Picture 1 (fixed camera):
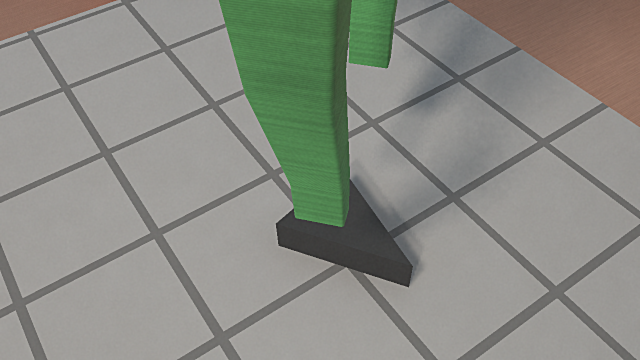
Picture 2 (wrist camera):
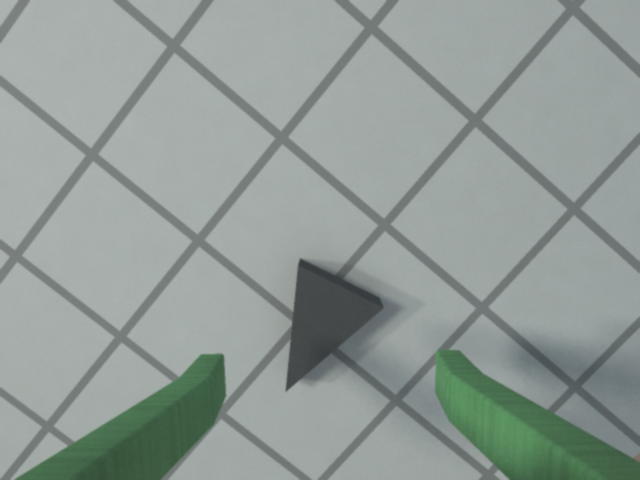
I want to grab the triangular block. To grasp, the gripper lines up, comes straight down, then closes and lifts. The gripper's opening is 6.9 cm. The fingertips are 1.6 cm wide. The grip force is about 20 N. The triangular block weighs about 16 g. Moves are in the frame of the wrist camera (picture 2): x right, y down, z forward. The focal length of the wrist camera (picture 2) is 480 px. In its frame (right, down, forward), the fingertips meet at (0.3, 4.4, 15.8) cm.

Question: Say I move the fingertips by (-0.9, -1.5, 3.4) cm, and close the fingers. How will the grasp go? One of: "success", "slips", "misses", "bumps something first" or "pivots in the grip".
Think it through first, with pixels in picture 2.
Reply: Open fingertips: (219, 314) and (392, 311)
Their height above the table: 2.9 cm
Way in: clear.
Between the pads: nothing. They close 1.3 cm short of it.
Answer: misses

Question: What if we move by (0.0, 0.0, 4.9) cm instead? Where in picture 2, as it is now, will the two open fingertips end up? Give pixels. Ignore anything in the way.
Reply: (247, 344) and (408, 341)

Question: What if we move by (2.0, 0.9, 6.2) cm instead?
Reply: (296, 358) and (446, 355)

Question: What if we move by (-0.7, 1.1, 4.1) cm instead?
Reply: (227, 373) and (394, 371)

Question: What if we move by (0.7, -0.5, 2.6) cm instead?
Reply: (256, 343) and (437, 340)

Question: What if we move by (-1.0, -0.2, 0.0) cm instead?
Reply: (194, 370) and (404, 367)

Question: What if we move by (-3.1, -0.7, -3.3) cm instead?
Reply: (79, 386) and (344, 382)

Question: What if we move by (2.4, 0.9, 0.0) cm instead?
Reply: (297, 403) and (507, 400)

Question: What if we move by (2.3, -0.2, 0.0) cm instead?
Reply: (296, 370) and (507, 367)
